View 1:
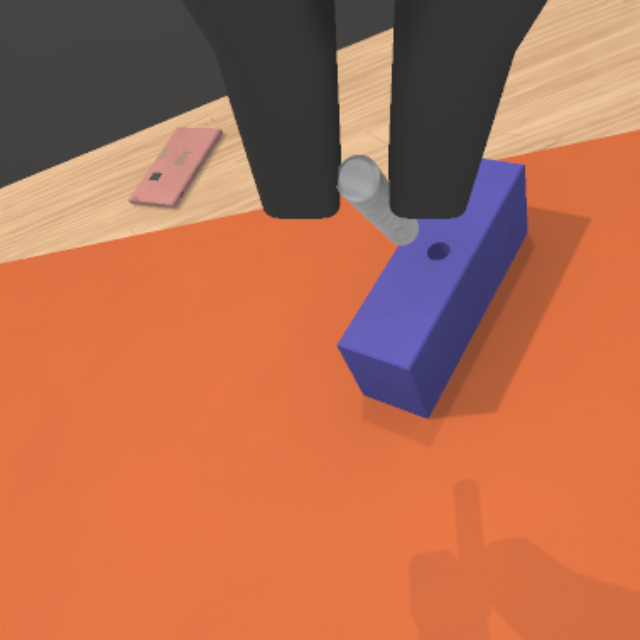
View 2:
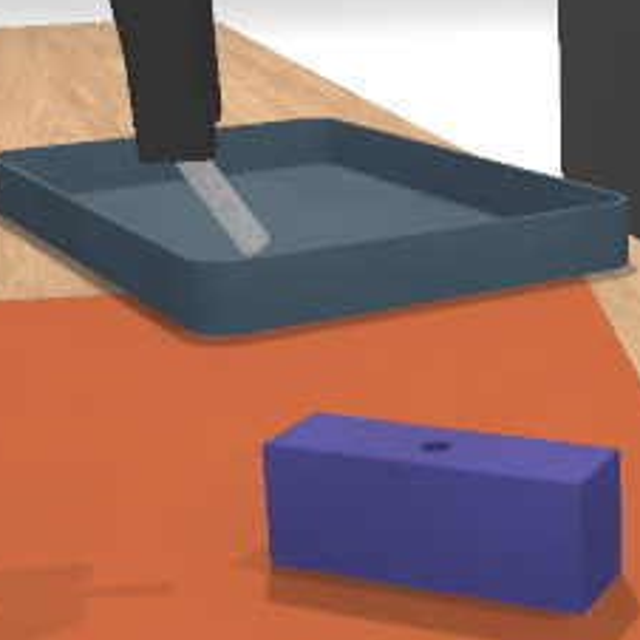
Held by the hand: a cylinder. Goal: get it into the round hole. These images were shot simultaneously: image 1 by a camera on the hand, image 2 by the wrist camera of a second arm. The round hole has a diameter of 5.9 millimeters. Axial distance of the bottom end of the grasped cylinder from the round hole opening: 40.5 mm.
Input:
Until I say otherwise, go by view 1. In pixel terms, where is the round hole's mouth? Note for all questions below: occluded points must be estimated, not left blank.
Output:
(438, 251)

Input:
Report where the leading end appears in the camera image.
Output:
(403, 229)

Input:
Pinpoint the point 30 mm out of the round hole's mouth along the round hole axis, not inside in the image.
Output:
(416, 155)

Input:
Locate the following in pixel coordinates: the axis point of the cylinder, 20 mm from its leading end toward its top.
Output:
(379, 202)

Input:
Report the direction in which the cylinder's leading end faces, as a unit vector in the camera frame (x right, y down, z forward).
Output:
[0.23, -0.08, 0.97]

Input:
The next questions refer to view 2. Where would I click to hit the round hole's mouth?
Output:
(435, 446)

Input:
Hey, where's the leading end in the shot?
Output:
(259, 249)

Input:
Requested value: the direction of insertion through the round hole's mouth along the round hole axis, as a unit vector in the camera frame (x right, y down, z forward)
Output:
[0.02, 0.96, 0.26]

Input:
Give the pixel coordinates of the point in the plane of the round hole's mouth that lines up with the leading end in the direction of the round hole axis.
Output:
(273, 453)

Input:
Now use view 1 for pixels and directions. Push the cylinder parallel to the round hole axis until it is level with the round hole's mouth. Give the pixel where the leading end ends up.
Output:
(439, 354)

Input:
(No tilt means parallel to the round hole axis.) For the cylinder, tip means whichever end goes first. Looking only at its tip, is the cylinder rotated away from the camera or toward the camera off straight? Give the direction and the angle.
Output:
Away from the camera, 32.4°

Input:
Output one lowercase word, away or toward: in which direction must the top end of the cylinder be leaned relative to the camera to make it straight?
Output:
away

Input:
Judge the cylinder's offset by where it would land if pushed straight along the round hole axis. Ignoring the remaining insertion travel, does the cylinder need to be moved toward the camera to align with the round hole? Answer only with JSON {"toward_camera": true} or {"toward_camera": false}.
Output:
{"toward_camera": false}

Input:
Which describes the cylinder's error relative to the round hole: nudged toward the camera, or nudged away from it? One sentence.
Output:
It's nudged toward the camera.
